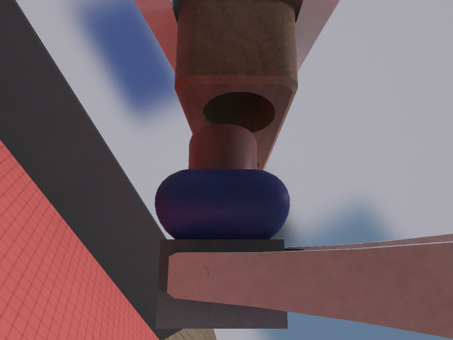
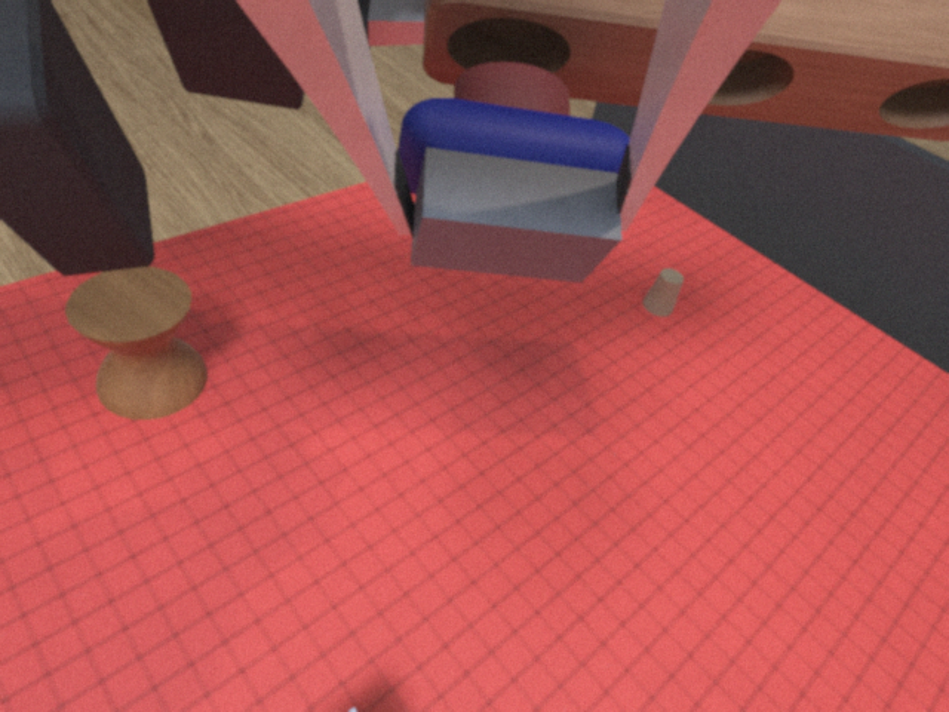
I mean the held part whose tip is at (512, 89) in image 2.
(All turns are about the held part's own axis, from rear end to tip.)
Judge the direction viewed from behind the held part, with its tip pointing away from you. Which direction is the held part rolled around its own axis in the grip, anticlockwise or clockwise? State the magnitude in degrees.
clockwise, 15°
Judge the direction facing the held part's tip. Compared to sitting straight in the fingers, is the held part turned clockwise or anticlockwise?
anticlockwise
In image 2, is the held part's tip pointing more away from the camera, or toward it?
away
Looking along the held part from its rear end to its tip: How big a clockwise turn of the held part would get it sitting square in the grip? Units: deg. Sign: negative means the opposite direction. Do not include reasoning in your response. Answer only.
-15
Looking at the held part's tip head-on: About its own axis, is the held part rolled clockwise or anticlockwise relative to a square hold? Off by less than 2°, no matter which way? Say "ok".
anticlockwise
